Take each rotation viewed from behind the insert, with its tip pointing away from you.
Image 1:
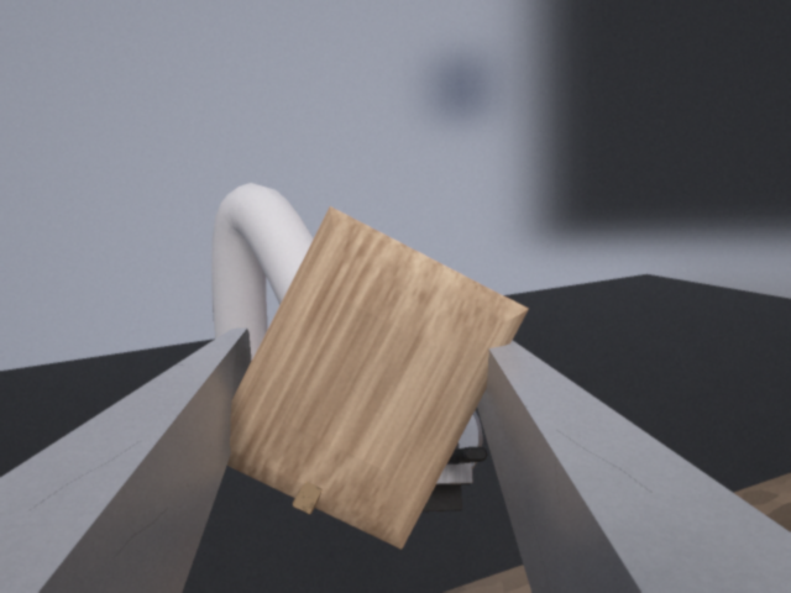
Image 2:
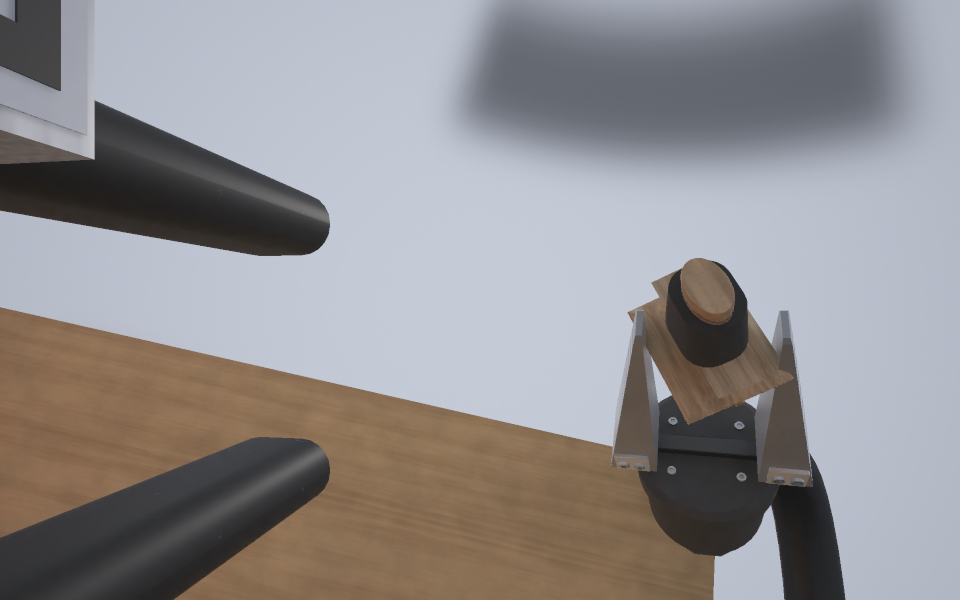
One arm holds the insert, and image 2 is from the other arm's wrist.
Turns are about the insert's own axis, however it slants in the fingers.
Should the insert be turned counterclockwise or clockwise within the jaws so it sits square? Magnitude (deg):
counterclockwise, 28°
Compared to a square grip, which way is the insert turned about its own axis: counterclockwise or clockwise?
clockwise
